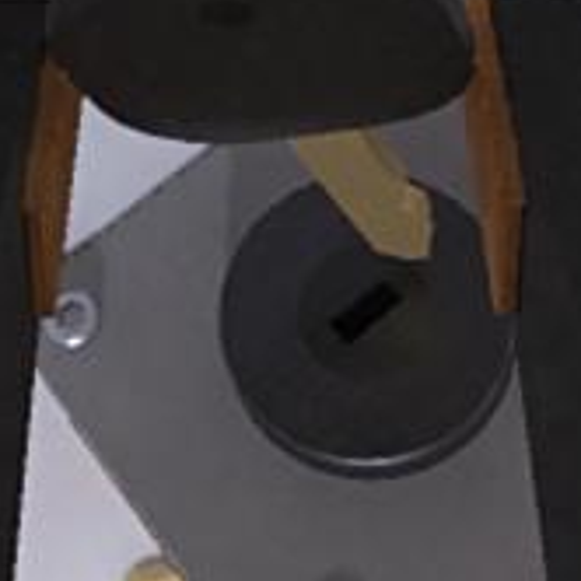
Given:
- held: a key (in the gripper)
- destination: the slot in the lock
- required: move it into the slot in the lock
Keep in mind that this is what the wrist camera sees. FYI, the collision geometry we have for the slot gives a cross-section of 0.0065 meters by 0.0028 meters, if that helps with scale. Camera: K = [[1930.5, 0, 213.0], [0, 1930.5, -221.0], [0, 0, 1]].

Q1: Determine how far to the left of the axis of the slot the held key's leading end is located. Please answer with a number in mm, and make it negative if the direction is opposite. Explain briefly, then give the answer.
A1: Leading end at [418, 244], slot at [365, 311]
Gap along the axis ≈ 5.1 mm
Pushed straight in, it lands at [421, 264]
Its miss has a component of 64.3 px to the right
Scale that way ≈ 11.22 px/mm
Offset = 64.3 / 11.22 = 5.7 mm
So: -5.7
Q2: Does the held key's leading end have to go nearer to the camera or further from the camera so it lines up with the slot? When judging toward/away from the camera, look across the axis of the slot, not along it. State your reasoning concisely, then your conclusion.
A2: Leading end at [418, 244], slot at [365, 311]
Gap along the axis ≈ 5.1 mm
Pushed straight in, it lands at [421, 264]
Its miss has a component of 35.8 px further from the camera
Scale that way ≈ 10.98 px/mm
Offset = 35.8 / 10.98 = 3.3 mm
So: nearer
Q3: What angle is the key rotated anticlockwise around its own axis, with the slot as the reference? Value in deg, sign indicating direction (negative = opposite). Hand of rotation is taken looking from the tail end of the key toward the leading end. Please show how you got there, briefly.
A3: Across its leading end, its midline runs from [408, 245] to [428, 243]
Matched to the slot, that would run from [410, 251] to [426, 237]
So it's rolled about 37° clockwise
So: -37
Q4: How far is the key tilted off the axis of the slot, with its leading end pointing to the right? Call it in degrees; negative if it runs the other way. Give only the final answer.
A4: 11
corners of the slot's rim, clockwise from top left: [326, 322], [382, 276], [403, 300], [347, 346]
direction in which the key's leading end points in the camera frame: [0.32, 0.51, 0.80]
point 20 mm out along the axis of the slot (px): [345, 230]
